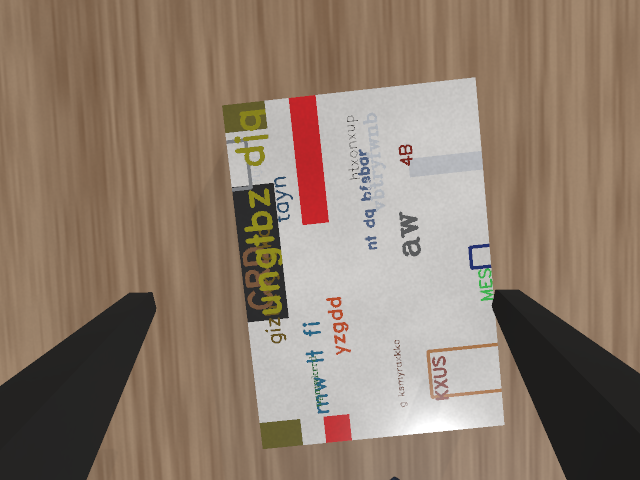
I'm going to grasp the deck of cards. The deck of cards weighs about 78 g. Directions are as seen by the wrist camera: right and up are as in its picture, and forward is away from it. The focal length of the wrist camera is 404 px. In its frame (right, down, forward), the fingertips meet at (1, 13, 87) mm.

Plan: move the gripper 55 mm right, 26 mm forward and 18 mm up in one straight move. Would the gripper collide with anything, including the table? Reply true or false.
true
